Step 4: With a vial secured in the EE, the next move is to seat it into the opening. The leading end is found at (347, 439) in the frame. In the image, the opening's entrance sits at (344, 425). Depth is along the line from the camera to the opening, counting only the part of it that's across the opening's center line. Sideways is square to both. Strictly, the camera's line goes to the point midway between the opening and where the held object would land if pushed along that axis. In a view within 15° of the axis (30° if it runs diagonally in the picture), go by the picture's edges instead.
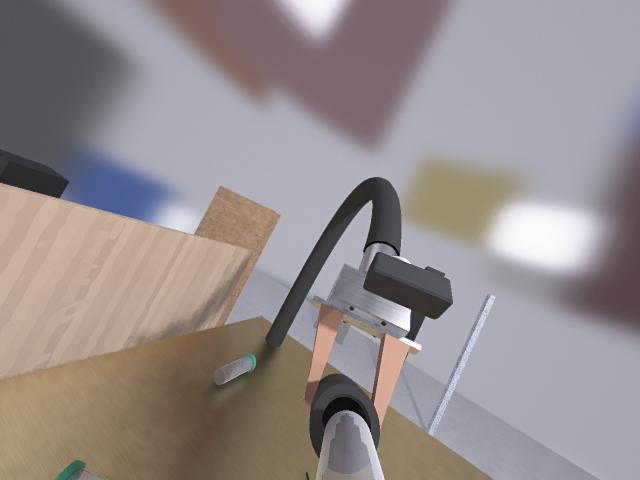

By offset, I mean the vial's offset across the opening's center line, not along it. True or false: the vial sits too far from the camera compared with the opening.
True
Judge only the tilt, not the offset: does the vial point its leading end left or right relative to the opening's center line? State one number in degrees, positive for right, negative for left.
6
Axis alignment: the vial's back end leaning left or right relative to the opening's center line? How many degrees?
6° left
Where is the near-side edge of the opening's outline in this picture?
(335, 399)
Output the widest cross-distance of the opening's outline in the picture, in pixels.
59
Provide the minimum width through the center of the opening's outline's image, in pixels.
46
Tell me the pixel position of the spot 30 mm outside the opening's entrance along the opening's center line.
(351, 446)
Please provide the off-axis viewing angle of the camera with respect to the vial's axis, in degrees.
18
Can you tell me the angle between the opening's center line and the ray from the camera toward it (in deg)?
16
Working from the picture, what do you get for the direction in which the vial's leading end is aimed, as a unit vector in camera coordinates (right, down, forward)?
[0.09, 0.41, 0.91]
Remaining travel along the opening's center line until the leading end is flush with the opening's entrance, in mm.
12.6 mm
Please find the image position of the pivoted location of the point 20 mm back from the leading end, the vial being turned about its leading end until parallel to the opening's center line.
(353, 455)
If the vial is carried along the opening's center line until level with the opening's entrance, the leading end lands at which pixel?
(345, 431)
